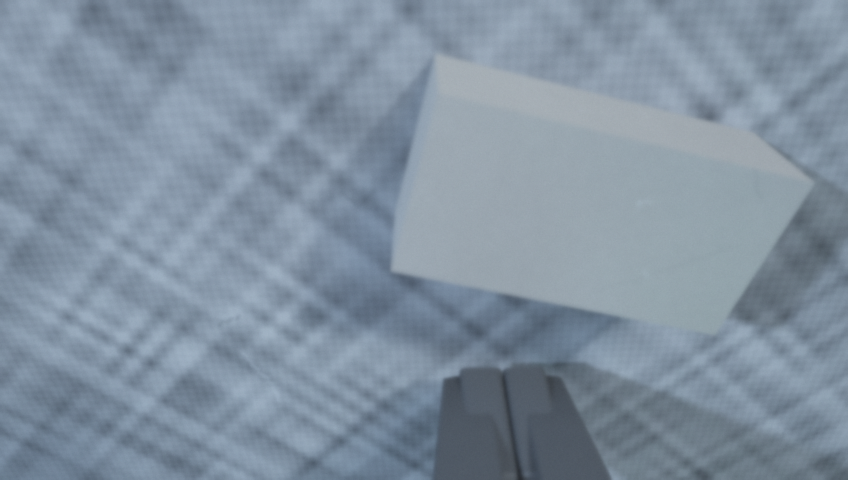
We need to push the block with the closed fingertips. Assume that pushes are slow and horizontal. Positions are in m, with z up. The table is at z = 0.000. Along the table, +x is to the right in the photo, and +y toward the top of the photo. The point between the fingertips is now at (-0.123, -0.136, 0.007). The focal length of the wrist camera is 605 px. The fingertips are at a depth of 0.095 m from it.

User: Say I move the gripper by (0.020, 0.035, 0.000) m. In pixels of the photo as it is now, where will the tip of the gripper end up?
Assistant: (674, 187)

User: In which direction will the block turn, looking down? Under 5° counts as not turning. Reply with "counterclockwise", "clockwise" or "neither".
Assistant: counterclockwise
